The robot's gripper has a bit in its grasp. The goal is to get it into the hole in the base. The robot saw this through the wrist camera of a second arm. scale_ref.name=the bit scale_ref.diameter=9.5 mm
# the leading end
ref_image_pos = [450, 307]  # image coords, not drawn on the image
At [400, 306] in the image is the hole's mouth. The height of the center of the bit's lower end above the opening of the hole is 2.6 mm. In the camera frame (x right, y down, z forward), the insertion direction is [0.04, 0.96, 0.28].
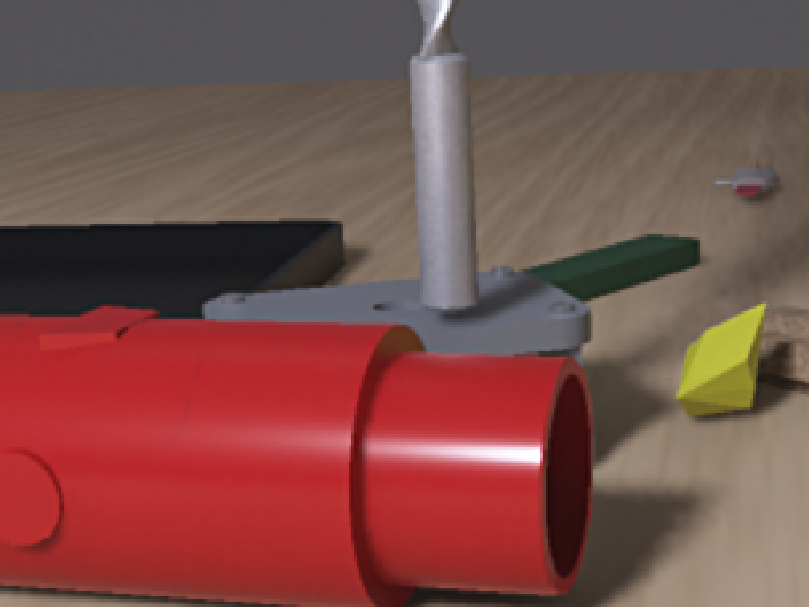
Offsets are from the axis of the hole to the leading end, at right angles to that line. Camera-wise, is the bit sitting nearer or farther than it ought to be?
nearer
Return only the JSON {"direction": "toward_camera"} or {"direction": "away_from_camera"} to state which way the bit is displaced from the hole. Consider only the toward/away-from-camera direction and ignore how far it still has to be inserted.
{"direction": "toward_camera"}
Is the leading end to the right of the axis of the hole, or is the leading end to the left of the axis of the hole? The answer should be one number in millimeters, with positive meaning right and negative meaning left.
8.5
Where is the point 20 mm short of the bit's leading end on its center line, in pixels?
[445, 187]
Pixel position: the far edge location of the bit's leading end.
[450, 303]
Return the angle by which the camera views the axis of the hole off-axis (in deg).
78
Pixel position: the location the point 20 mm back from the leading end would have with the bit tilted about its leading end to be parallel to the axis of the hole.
[445, 187]
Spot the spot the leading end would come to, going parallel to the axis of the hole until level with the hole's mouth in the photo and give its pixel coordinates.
[451, 323]
